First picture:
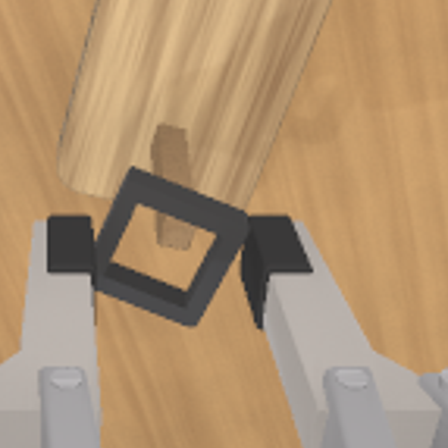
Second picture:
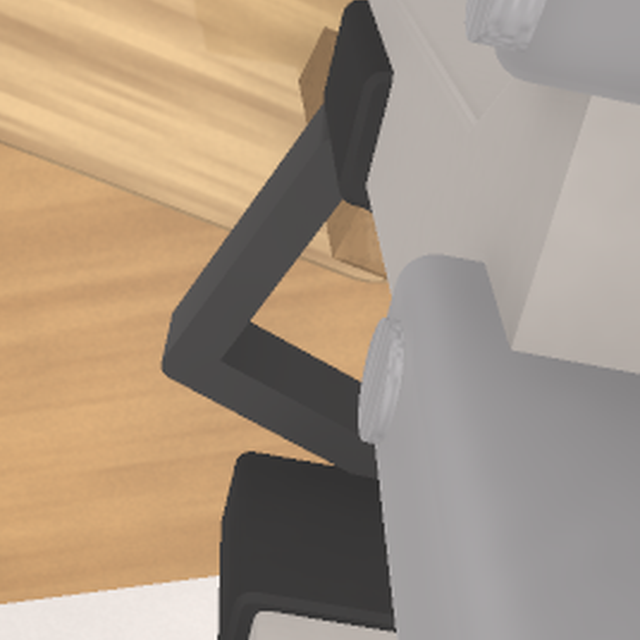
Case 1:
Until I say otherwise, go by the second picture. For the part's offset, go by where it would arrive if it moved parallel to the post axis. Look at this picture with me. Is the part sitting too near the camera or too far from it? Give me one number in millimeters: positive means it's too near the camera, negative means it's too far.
-2.2 mm

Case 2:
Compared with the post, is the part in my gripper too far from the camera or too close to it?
It's too far from the camera.

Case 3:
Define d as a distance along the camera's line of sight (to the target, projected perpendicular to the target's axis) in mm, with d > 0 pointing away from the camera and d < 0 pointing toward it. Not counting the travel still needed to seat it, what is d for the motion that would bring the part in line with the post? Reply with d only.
-2.2

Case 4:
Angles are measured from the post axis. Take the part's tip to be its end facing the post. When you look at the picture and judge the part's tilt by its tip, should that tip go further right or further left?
The tip should go further left.

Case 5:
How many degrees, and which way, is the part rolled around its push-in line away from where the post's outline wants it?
7° clockwise.

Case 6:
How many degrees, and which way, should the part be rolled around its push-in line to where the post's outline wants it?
7° counterclockwise.

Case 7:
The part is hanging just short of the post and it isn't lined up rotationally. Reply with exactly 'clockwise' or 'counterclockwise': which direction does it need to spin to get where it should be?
counterclockwise

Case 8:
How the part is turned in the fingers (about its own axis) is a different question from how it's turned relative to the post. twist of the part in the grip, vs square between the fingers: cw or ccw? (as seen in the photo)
cw

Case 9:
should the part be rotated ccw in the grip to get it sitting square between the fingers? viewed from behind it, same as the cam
yes

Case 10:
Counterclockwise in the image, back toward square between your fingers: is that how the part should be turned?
Yes

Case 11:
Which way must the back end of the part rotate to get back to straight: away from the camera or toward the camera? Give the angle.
Toward the camera, 2°

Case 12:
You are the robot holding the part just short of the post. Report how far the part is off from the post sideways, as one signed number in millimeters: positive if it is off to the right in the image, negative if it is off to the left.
-1.6 mm

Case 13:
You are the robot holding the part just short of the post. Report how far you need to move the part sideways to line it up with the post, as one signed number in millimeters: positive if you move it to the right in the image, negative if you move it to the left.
+1.6 mm

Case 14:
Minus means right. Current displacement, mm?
1.6 mm
